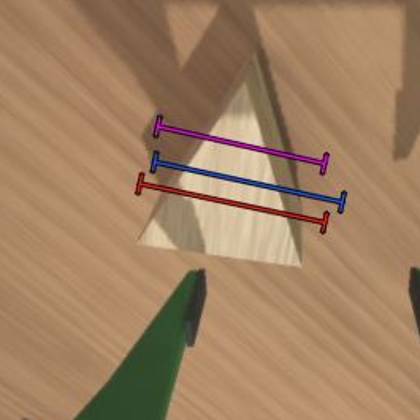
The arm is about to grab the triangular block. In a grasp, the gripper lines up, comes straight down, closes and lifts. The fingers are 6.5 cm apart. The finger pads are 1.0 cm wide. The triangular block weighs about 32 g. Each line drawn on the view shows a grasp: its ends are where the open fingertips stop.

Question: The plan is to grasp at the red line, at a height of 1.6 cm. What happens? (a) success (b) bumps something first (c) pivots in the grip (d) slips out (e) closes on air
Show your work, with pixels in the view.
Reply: Open fingertips: (139, 183) and (324, 222)
Way in: clear.
The fingers overlap it by 1.7 cm from their tips.
Width at the pads: 4.9 cm
Once gripped, the pads press on it about 25° from head-on.
Weight: about 32 g
Center of mass: (233, 177), 1.1 cm horizontally from the middle of where it's gripped
The pads can hold that.
Answer: a
